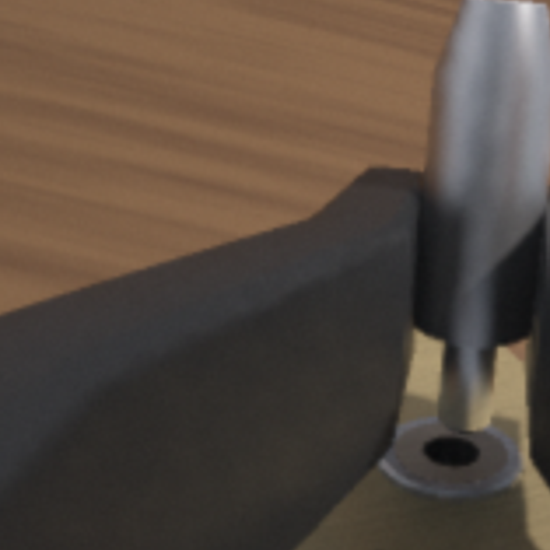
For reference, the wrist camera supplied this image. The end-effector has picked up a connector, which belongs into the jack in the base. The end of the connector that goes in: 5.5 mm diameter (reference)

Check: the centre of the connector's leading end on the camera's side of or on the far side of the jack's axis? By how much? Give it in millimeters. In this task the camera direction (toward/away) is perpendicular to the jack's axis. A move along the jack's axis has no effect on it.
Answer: 2 mm to the far side

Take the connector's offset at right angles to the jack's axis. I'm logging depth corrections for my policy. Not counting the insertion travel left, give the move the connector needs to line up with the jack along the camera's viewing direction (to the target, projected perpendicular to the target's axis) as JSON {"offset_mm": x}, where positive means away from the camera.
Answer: {"offset_mm": -2}

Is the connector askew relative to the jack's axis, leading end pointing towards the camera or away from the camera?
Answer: towards

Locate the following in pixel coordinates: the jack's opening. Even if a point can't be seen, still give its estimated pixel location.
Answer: (451, 451)

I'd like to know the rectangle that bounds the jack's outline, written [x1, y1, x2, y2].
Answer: [422, 436, 480, 467]

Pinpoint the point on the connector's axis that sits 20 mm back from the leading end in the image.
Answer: (480, 237)

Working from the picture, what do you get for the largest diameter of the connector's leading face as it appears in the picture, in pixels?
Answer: 37

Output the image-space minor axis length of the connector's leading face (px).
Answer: 17

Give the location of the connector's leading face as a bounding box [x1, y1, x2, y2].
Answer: [444, 417, 481, 434]

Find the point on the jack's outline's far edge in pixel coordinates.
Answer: (452, 436)

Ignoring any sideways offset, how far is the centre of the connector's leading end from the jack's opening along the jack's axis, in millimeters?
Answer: 2 mm

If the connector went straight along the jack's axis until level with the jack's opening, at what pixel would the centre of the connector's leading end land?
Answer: (461, 441)

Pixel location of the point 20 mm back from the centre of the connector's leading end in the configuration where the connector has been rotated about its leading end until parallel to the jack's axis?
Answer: (480, 241)
